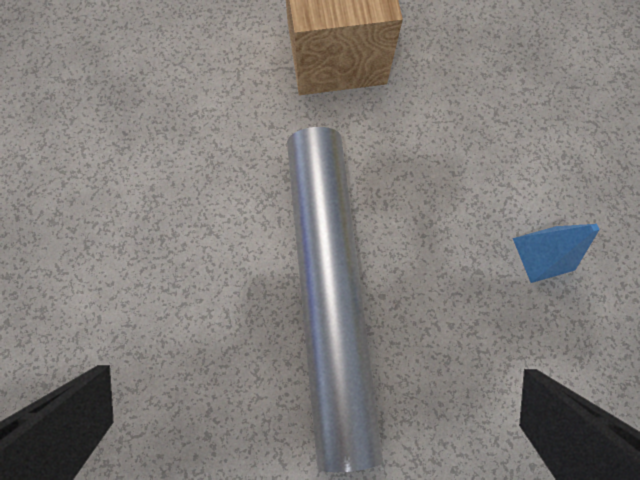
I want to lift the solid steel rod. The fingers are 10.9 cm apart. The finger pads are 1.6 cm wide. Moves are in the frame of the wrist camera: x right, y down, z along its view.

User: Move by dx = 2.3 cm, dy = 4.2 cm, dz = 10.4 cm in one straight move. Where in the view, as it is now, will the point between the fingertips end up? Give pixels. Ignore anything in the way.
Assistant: [365, 409]

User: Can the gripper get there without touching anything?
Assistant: Yes
